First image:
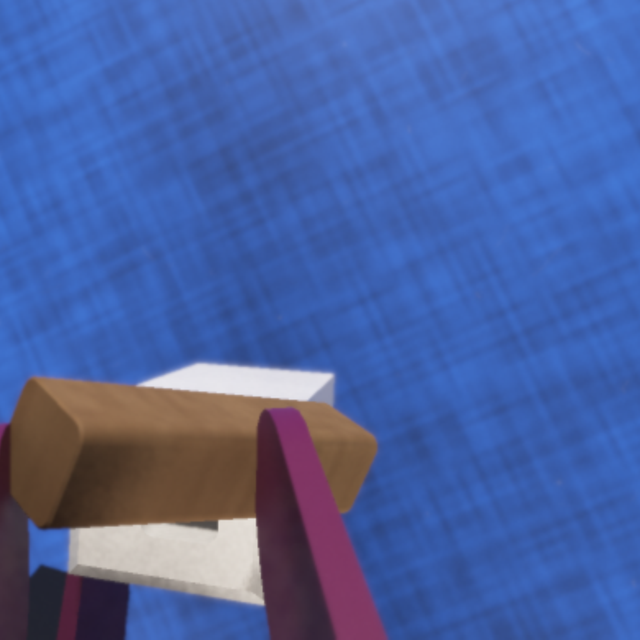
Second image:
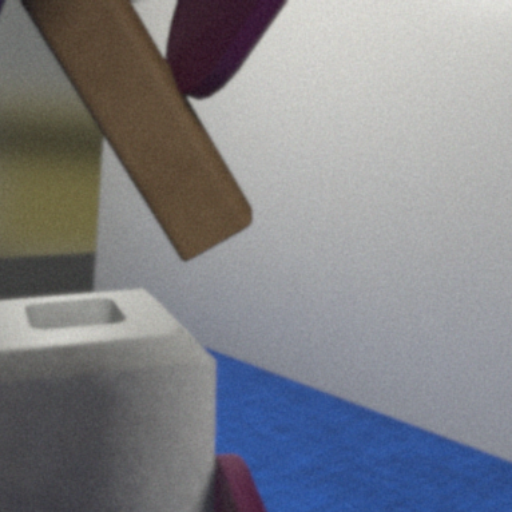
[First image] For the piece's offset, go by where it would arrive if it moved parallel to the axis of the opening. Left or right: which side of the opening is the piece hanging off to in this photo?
right
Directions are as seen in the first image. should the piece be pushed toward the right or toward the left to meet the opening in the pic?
toward the left
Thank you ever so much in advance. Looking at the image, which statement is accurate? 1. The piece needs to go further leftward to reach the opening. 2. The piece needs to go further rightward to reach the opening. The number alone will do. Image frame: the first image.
1
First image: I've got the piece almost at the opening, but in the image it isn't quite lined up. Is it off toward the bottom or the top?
top
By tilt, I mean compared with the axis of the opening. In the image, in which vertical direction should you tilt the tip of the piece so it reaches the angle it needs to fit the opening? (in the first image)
Up
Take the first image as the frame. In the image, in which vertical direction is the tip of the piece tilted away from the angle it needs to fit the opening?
Down
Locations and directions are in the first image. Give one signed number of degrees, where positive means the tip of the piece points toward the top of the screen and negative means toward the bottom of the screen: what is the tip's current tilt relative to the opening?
-9
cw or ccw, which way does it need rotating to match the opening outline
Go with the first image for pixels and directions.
ccw
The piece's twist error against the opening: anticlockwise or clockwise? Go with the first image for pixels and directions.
The twist error is clockwise.
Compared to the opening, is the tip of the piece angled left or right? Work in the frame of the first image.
Right.
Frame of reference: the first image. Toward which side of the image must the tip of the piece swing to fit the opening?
Left
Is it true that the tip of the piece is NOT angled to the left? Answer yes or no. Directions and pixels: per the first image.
yes
